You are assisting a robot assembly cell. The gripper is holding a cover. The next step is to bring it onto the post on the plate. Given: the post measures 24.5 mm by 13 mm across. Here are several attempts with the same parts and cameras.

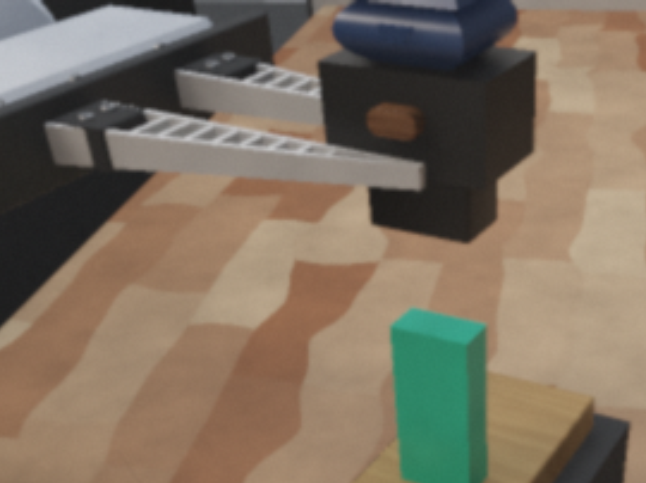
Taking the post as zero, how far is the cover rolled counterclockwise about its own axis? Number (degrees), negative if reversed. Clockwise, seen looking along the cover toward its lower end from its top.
0
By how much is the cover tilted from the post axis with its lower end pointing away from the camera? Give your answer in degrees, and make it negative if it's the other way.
0
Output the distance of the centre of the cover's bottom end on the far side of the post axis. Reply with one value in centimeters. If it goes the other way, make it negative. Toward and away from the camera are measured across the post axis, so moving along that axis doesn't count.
0.0

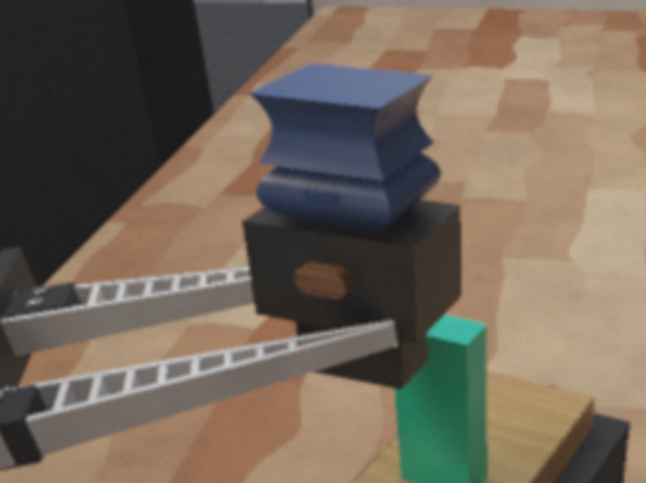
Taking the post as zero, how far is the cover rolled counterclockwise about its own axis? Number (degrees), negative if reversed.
5
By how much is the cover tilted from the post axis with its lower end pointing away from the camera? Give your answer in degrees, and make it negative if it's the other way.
-2
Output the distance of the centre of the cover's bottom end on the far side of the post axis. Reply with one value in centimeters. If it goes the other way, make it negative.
-2.3

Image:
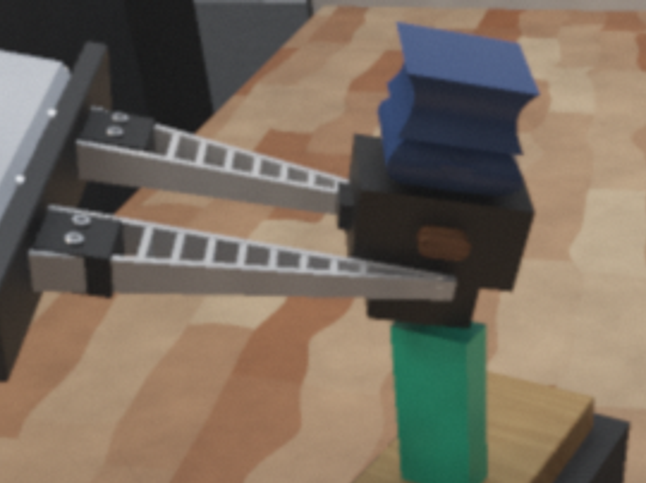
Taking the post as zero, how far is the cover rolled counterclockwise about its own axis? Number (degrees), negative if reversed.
35
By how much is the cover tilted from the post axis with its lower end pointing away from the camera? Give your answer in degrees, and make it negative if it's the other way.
7
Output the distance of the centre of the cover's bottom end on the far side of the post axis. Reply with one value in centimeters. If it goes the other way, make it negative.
0.4
